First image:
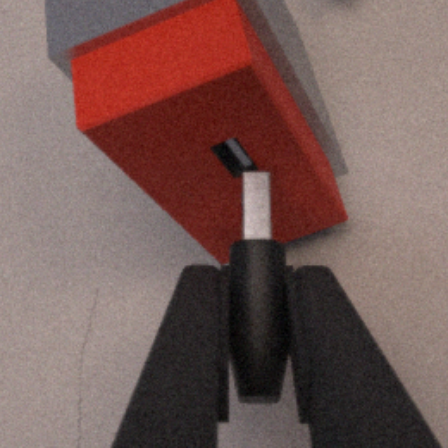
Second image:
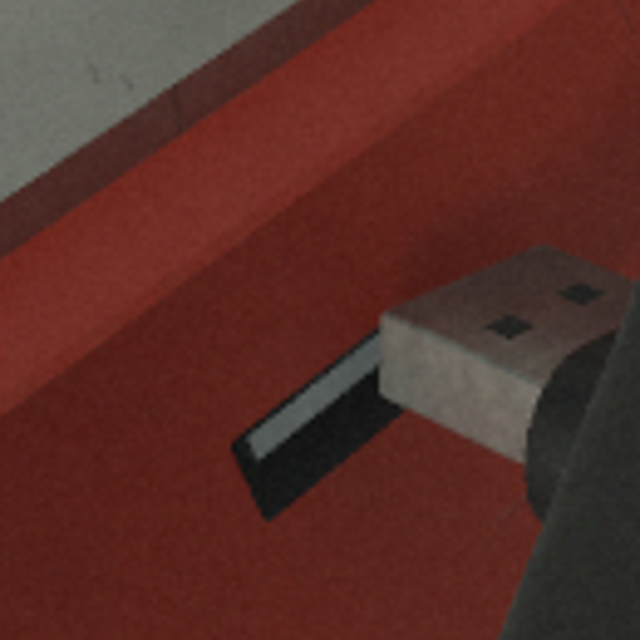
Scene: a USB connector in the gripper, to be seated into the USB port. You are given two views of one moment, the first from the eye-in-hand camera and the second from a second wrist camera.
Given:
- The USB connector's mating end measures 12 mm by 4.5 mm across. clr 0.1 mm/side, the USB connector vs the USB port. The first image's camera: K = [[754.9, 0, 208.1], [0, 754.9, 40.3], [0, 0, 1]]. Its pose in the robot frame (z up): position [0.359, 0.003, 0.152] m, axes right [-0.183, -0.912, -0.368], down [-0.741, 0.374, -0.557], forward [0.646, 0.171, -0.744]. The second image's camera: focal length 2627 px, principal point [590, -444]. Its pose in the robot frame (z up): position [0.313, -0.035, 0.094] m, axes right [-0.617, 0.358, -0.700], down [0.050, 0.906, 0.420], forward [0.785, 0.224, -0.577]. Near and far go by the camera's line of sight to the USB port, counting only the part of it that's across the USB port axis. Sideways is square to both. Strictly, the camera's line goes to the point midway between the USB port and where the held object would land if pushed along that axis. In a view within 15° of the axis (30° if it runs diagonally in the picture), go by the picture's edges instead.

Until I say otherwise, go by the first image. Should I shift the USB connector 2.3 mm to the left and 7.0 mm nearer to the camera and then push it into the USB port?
No. Swing the USB connector's back end 13 degrees to the right and 9 degrees nearer to the camera, pivoting on its leading end. Turn it 20 degrees anticlockwise, as seen from its back end. Then make that move, and guide it straight in.
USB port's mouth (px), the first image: [235, 158]
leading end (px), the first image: [254, 183]
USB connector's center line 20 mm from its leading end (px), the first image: [257, 302]
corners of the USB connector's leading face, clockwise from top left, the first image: [242, 170], [269, 170], [266, 194], [241, 194]
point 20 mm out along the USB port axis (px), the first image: [261, 270]
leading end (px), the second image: [461, 315]
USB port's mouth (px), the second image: [342, 408]
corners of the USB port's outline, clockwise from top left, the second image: [228, 444], [415, 296], [450, 374], [266, 525]
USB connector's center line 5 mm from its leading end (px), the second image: [534, 348]
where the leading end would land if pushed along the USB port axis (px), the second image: [444, 310]
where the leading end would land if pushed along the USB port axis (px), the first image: [253, 175]

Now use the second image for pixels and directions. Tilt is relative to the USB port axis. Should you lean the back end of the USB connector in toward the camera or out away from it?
toward
